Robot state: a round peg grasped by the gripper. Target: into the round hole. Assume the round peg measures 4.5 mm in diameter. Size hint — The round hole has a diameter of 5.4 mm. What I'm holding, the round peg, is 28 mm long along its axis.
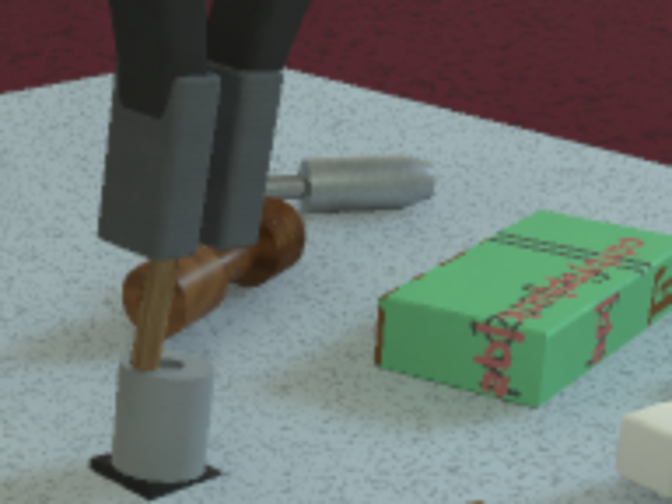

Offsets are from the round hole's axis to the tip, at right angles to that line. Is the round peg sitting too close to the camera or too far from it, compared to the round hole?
Too close

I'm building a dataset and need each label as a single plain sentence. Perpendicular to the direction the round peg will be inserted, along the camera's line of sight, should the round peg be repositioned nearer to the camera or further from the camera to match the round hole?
It should be repositioned further from the camera.

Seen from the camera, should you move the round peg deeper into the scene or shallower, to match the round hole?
Deeper

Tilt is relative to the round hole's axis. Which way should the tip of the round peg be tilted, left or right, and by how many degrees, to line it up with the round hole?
Right, 5 degrees

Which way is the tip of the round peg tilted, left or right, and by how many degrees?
Left, 5 degrees

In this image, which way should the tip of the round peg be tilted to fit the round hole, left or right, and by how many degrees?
Right, 5 degrees

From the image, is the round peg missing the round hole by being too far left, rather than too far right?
Yes
